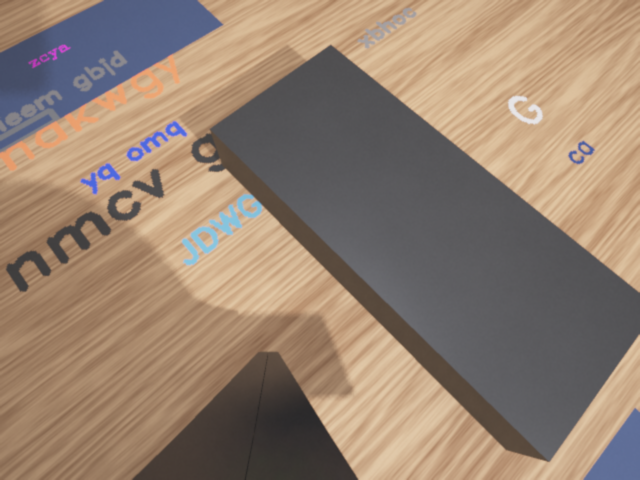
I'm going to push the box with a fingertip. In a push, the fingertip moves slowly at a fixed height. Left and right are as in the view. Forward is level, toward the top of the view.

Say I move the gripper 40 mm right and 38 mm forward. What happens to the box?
It slides along with almost no turn.

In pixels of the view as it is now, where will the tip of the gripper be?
(398, 233)
